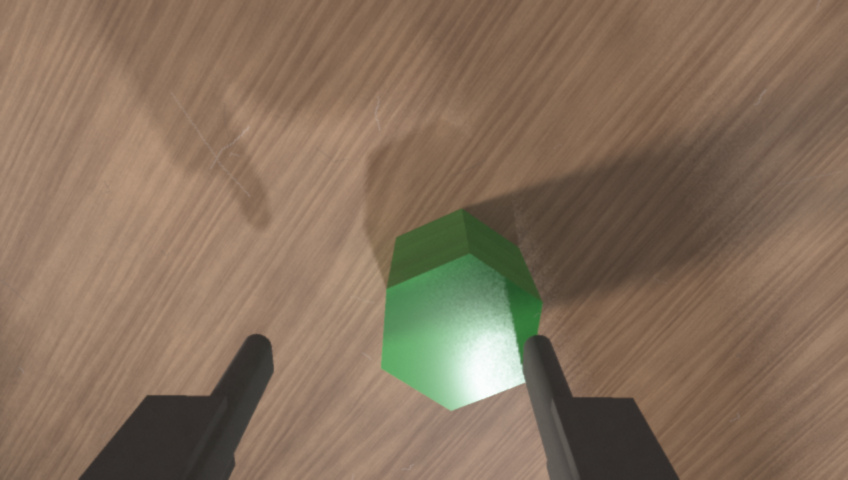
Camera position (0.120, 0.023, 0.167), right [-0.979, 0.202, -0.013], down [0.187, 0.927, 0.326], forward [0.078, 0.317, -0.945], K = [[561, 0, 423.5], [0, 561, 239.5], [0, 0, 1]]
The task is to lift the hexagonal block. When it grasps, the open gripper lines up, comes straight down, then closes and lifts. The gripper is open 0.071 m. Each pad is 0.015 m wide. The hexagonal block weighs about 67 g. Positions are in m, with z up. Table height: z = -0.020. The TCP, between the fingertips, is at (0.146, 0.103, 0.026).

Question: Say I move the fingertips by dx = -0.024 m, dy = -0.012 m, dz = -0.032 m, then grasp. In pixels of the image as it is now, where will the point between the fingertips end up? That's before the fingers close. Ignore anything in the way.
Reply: (466, 260)

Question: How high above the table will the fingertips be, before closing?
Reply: 0.013 m

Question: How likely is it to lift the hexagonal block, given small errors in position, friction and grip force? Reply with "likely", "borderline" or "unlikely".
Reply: likely
